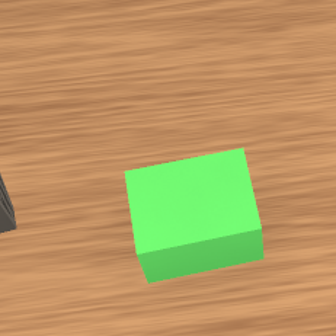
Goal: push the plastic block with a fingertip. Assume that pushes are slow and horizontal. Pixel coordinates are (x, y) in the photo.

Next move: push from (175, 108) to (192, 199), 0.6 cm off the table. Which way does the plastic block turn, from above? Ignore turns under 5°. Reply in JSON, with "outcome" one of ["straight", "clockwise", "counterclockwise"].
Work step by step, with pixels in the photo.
In the photo, it goes mostly down.
The center of mass is at (195, 215). Projected to the push's height, it's at (197, 224).
The push's line passes through the center of mass.
Pushing down, through the center of mass, slides it with almost no turn.
Answer: {"outcome": "straight"}
